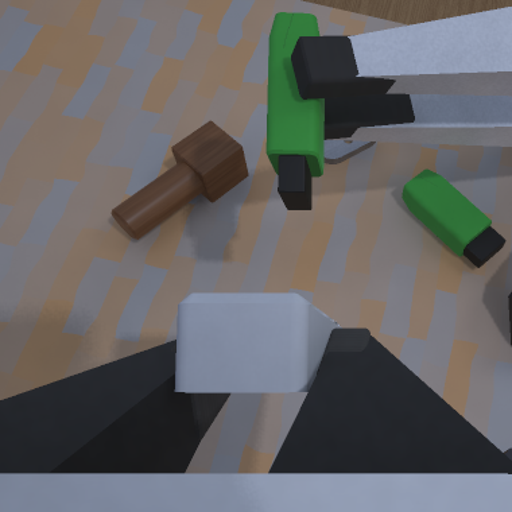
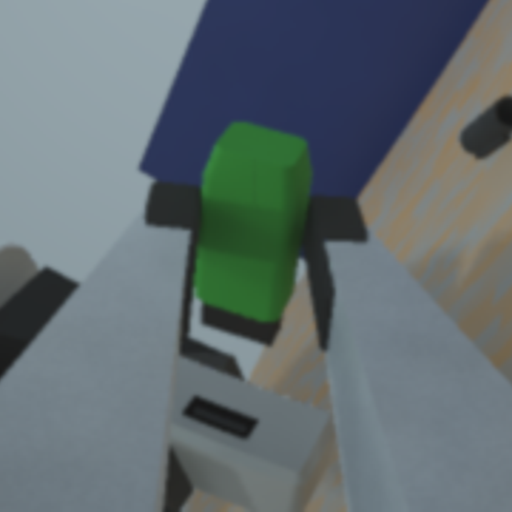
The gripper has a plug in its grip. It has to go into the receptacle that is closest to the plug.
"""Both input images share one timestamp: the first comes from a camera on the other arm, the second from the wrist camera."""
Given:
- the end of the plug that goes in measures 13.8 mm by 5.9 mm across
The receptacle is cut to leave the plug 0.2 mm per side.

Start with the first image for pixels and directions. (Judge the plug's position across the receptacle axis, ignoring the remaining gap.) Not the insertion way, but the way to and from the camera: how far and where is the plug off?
2 mm too far from the camera

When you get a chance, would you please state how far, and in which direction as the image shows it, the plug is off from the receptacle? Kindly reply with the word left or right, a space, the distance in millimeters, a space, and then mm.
left 1 mm

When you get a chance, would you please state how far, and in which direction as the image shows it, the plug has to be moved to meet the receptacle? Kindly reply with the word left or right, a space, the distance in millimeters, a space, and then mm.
right 1 mm

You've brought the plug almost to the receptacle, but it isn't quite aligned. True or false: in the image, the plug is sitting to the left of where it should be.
True
